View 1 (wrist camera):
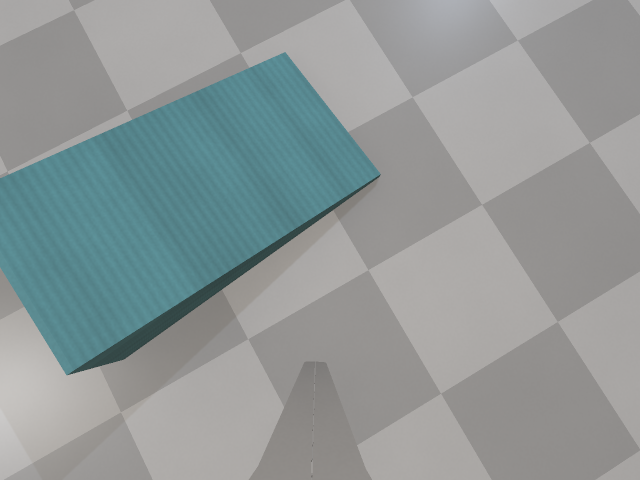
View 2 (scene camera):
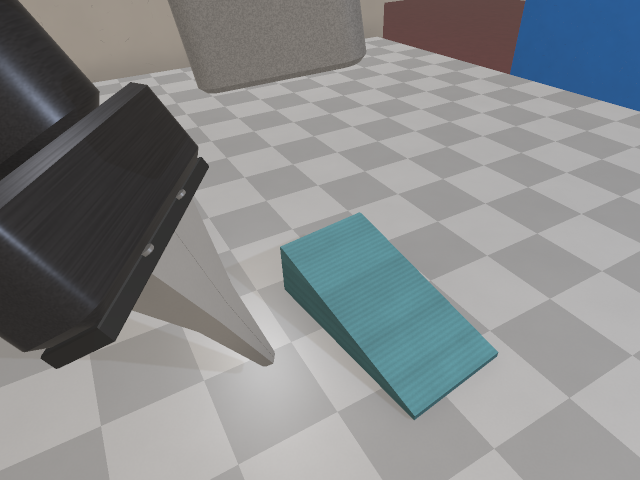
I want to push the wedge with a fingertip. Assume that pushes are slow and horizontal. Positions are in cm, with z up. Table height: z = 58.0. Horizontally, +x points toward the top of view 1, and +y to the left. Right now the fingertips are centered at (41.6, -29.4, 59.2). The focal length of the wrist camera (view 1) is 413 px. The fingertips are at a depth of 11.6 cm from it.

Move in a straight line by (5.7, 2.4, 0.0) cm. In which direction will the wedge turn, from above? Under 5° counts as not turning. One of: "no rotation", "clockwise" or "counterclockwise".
counterclockwise
